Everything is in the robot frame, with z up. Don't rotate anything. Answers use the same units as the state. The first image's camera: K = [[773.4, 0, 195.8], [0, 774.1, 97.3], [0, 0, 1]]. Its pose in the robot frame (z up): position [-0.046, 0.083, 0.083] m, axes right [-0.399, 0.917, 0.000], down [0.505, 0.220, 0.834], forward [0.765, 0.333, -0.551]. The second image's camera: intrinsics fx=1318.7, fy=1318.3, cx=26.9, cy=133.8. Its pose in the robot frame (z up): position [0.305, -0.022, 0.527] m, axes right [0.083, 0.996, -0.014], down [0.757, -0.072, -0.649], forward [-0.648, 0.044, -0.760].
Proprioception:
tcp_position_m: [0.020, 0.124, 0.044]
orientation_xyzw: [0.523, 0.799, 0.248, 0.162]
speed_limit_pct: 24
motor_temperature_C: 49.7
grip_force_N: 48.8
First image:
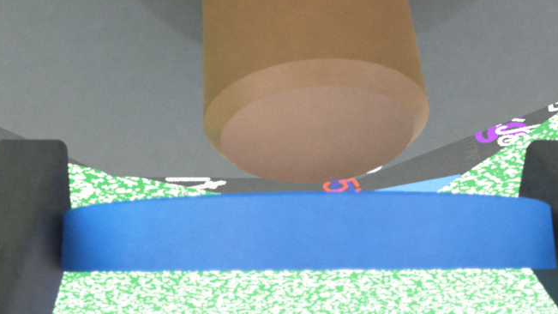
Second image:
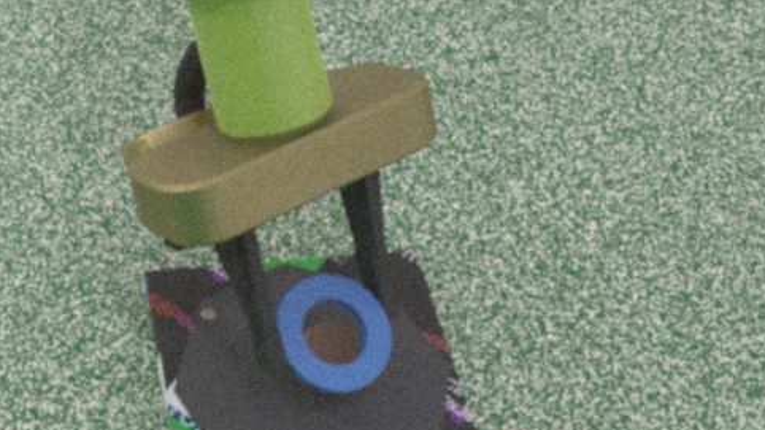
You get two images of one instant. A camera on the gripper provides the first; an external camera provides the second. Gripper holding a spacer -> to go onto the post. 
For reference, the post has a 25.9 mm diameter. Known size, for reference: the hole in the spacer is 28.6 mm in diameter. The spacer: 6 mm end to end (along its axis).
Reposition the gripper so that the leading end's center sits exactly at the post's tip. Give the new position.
[0.020, 0.127, 0.034]
